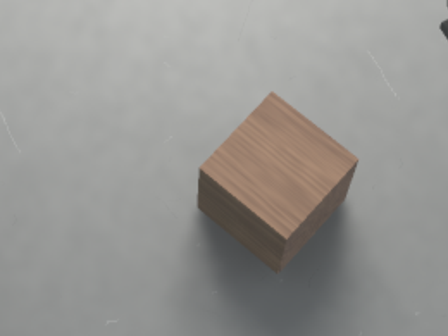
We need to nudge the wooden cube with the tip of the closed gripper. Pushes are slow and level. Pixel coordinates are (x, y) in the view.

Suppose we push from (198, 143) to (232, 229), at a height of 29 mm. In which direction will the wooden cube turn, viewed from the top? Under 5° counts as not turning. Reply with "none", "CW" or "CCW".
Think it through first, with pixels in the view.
In the view, it goes mostly down.
The center of mass is at (275, 184).
The push's line passes left of the center of mass.
Pushing down, left of the center of mass, turns it counterclockwise.
Answer: CCW
